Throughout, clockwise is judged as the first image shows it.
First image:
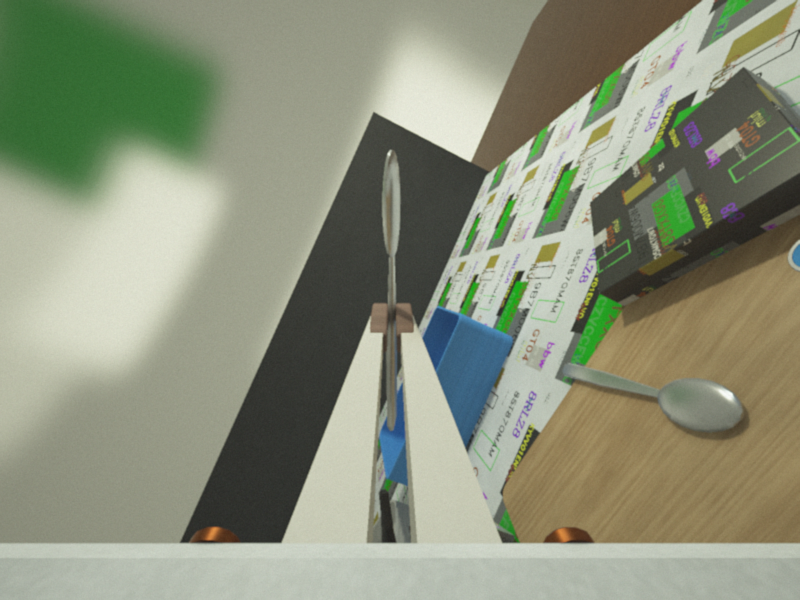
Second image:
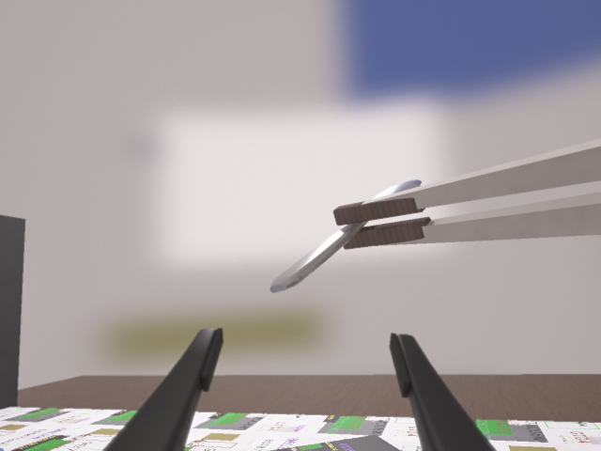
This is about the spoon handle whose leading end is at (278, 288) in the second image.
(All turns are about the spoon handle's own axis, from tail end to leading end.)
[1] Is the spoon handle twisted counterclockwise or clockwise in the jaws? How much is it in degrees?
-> 9° clockwise
